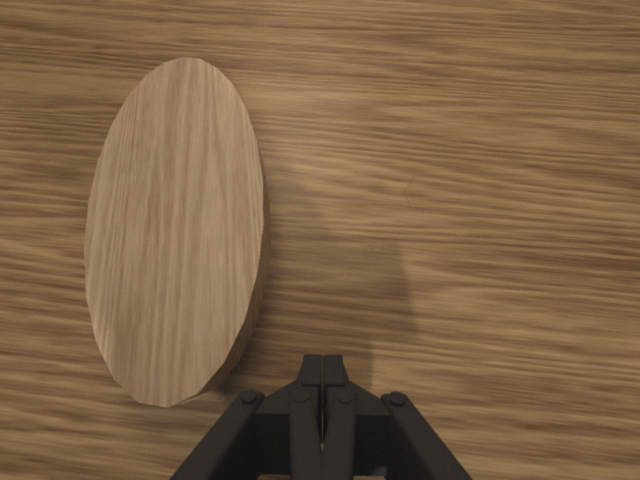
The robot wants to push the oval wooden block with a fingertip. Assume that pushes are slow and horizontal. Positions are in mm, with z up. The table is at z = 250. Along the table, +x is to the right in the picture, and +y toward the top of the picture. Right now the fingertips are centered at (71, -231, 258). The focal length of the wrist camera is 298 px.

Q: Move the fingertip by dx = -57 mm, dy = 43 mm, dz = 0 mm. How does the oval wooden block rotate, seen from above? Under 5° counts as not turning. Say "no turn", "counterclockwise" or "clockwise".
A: clockwise
